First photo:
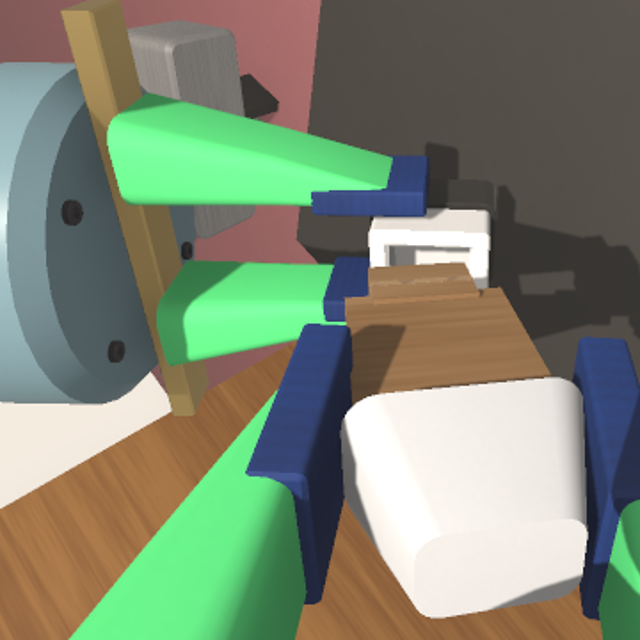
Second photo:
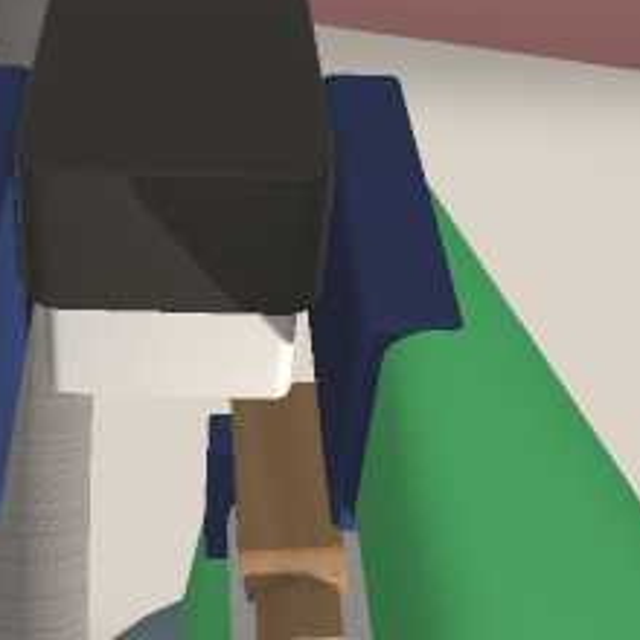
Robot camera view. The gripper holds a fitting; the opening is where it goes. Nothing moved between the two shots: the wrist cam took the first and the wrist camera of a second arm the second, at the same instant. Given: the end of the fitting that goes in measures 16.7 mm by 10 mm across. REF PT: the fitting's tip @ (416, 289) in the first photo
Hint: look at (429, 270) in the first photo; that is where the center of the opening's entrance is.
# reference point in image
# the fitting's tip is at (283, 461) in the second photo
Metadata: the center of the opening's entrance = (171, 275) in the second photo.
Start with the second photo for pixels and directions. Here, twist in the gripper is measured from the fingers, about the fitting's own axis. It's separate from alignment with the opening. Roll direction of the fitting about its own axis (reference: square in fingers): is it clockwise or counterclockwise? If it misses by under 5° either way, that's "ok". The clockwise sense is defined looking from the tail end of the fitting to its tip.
ok
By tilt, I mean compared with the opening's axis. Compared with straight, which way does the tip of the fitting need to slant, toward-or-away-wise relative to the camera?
Away from the camera
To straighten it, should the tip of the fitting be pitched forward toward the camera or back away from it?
The tip should be pitched back away from the camera.
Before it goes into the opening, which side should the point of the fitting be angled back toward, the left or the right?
It should be angled back toward the right.
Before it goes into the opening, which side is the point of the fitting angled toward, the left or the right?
It's angled toward the left.
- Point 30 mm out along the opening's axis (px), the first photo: (416, 361)
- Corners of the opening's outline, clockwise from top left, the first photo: (388, 247), (469, 250), (468, 292), (390, 289)
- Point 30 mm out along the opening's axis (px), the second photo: (165, 490)
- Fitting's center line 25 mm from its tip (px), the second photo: (295, 554)
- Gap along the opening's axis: 24.4 mm
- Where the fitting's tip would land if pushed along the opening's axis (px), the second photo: (303, 282)
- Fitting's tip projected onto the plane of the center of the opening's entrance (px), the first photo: (427, 223)
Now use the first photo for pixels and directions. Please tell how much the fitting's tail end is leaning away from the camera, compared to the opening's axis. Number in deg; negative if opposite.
-10
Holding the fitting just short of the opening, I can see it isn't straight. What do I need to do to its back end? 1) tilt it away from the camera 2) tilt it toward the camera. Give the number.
1
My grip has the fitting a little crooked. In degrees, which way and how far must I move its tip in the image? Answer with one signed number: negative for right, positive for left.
-12°
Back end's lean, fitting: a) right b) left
a
